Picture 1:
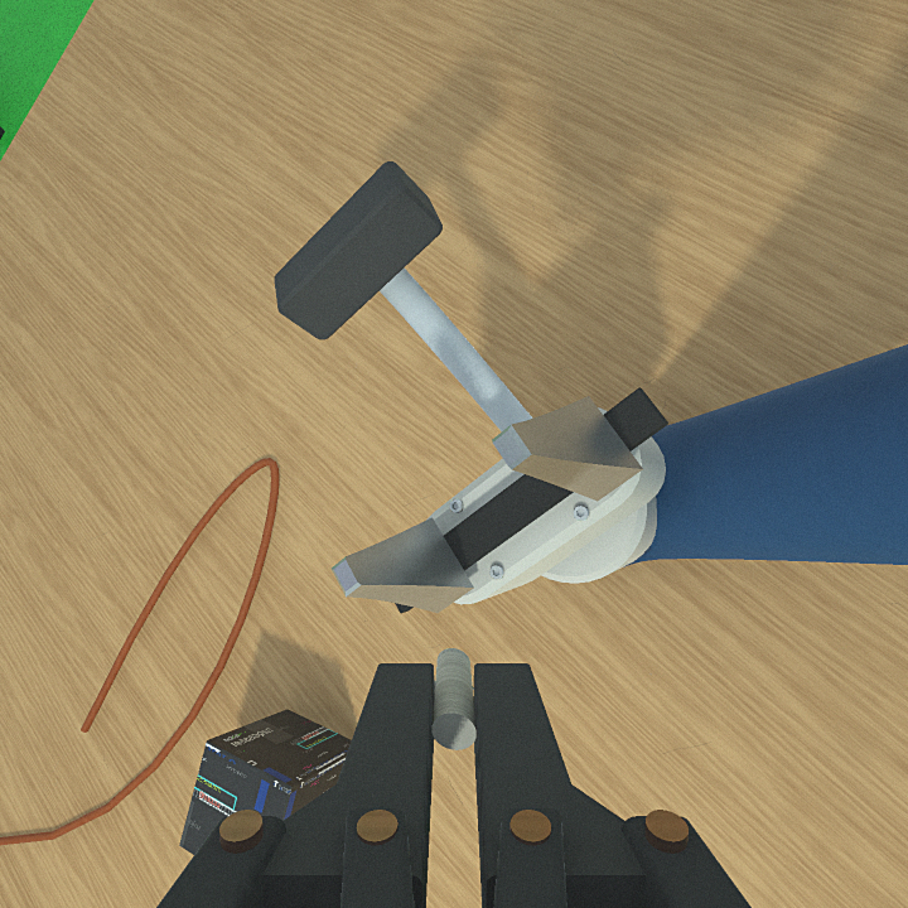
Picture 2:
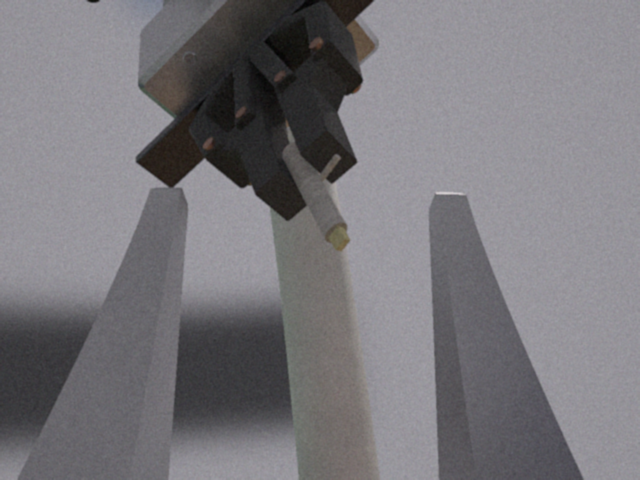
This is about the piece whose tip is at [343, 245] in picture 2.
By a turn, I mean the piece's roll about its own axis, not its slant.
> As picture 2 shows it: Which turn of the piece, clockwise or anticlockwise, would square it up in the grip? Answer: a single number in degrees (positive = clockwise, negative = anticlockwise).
16

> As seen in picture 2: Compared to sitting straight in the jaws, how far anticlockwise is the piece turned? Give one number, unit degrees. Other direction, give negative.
16

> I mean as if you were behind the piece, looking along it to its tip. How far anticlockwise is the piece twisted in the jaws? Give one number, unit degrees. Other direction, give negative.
-16
